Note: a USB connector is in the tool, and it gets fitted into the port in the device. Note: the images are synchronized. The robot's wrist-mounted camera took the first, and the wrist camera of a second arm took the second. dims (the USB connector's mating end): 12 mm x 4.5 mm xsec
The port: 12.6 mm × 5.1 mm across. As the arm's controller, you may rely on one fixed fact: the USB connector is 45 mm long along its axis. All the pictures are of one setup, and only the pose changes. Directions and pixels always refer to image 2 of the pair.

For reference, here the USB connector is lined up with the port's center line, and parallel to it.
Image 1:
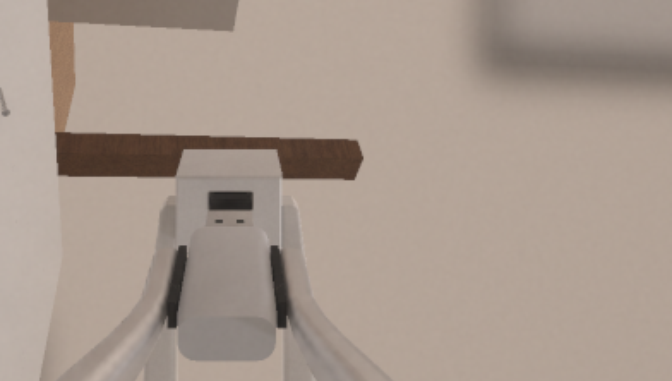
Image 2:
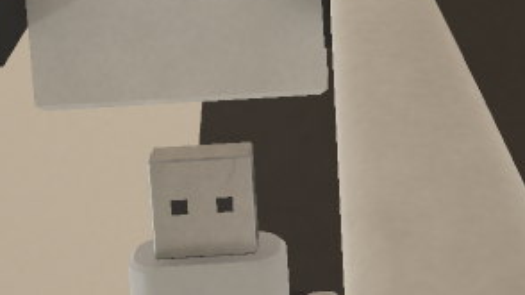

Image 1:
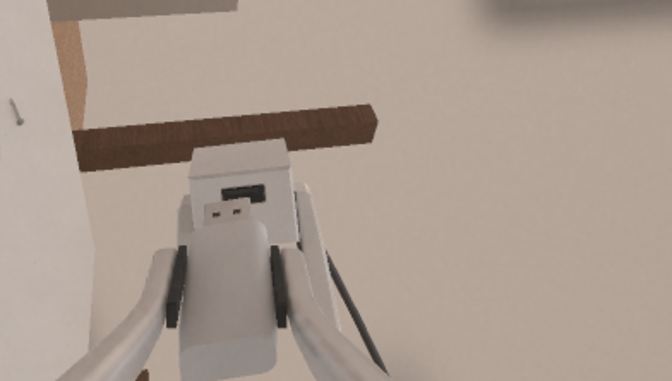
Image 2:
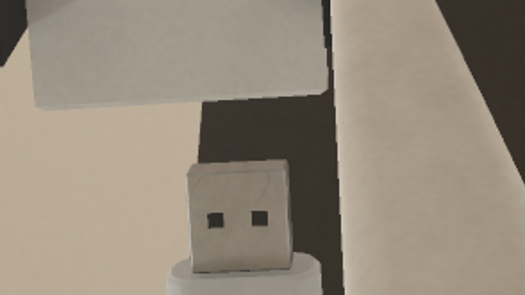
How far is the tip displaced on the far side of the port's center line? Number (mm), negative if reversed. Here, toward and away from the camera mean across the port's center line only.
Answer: 4
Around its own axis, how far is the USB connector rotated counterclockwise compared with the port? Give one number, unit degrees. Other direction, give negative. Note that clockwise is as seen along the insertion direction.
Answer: 2.9
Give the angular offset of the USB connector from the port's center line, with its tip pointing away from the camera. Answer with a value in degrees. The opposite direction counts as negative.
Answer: 6.8
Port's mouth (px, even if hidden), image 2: [193, 57]
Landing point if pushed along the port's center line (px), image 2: [228, 45]
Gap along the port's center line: 15 mm

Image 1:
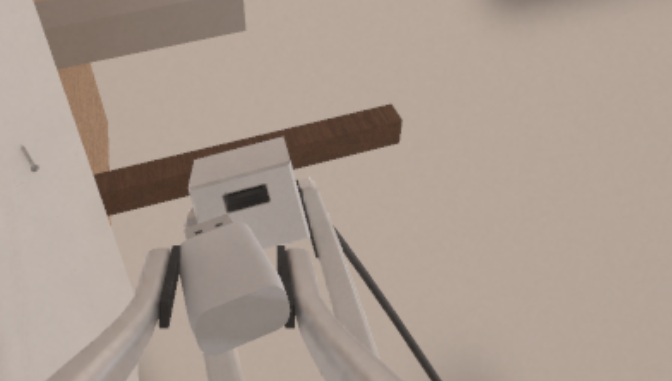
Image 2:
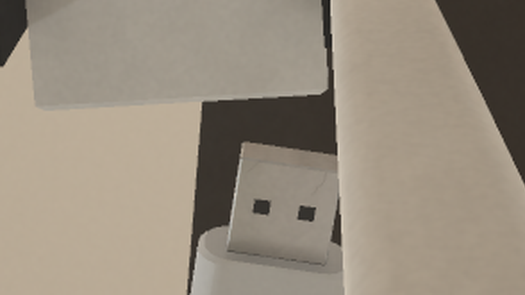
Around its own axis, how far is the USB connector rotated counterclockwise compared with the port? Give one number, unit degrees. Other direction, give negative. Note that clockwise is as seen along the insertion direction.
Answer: 0.0
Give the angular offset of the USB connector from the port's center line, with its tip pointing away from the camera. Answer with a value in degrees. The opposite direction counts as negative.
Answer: -4.7
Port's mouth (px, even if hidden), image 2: [193, 57]
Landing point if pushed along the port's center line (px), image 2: [285, 52]
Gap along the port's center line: 13 mm

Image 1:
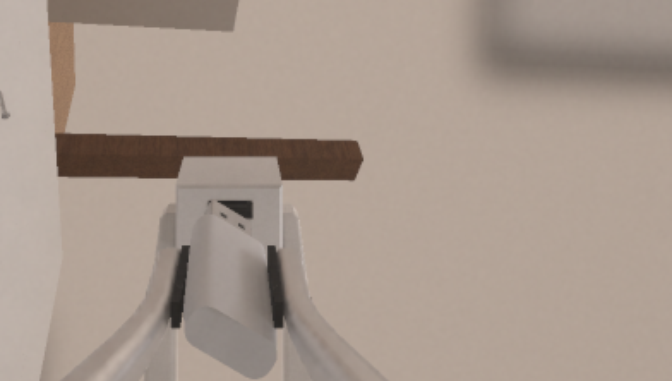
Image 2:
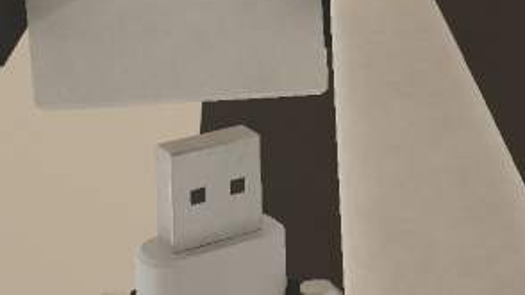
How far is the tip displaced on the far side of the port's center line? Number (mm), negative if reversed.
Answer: 3
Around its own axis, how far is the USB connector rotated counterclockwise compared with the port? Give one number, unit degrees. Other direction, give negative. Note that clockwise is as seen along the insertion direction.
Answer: -31.9
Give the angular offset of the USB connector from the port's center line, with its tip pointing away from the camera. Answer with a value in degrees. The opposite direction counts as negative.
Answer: 1.5
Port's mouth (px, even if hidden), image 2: [193, 57]
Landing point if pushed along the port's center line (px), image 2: [201, 49]
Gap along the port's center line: 11 mm

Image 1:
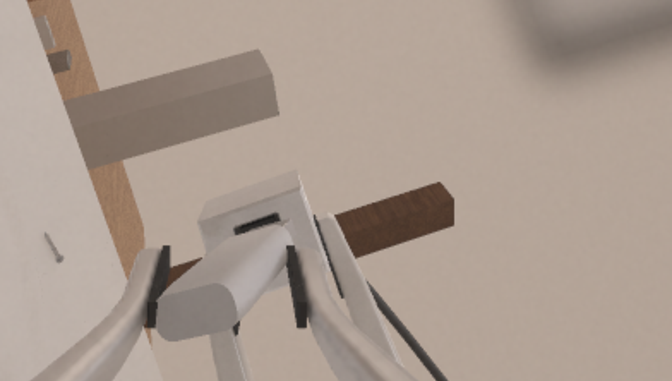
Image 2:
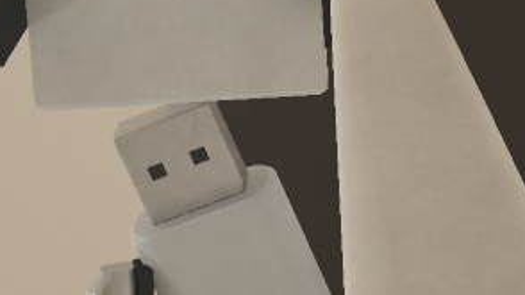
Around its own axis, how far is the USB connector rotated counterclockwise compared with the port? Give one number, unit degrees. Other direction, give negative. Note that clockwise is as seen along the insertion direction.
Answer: 1.0
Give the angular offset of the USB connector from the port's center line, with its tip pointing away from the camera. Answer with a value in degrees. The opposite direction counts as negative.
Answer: -2.7
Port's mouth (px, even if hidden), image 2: [193, 57]
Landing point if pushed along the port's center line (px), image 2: [156, 60]
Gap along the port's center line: 6 mm

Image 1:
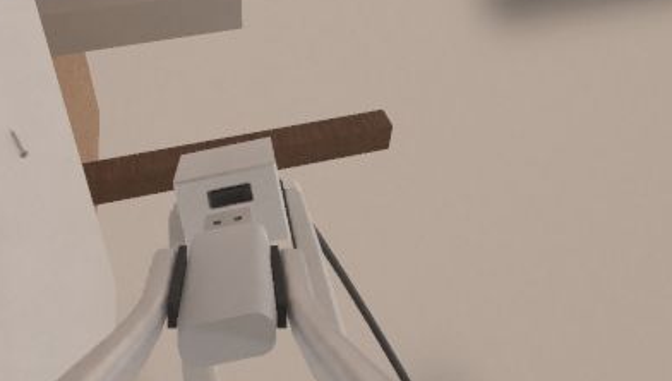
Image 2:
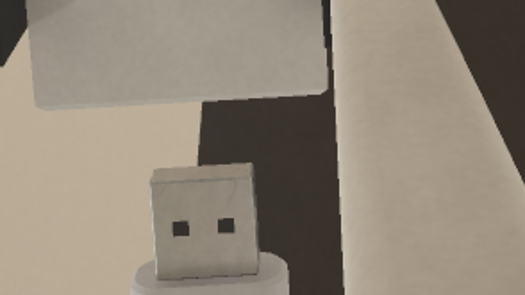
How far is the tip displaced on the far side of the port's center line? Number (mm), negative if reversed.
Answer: 0
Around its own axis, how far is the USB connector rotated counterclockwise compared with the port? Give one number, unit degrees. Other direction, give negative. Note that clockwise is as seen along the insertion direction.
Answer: 0.0
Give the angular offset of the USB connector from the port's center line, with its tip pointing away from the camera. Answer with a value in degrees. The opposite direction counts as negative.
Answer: 0.4
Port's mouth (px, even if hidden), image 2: [193, 57]
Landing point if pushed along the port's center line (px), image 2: [193, 58]
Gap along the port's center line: 14 mm
